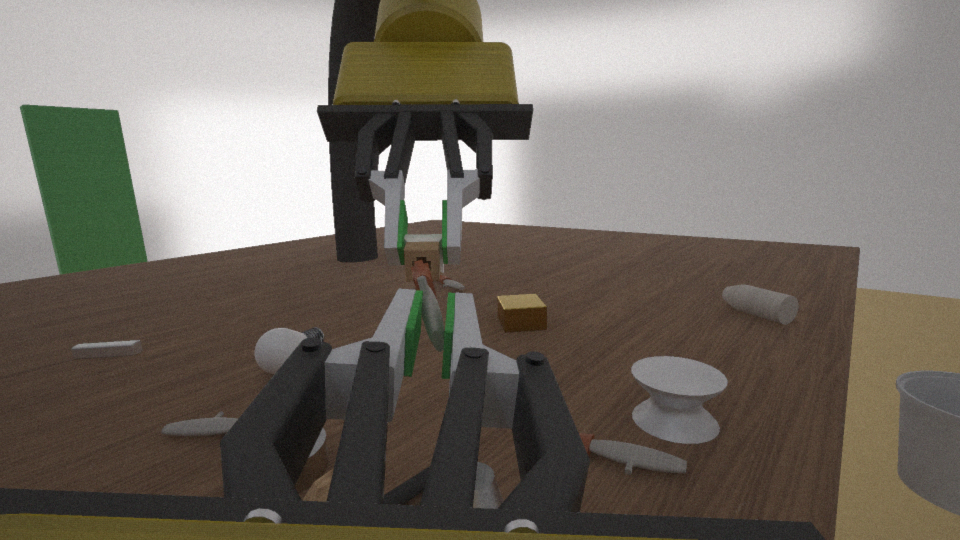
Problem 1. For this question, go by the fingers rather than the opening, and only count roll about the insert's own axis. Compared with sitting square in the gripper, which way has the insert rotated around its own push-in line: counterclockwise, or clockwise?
It has rotated counterclockwise, by 18 degrees.

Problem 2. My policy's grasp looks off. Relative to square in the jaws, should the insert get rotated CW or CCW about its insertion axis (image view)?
CW

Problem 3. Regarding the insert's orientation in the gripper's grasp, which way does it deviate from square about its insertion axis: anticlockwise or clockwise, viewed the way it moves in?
Anticlockwise

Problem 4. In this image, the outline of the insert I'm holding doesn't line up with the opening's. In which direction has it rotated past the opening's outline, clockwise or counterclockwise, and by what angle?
Counterclockwise, 12°.

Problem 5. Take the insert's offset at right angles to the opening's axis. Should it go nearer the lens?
No

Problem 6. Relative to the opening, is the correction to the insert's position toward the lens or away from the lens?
Away from the lens

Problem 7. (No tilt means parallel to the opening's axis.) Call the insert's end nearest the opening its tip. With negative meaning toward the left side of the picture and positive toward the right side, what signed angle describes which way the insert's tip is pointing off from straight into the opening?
-9°
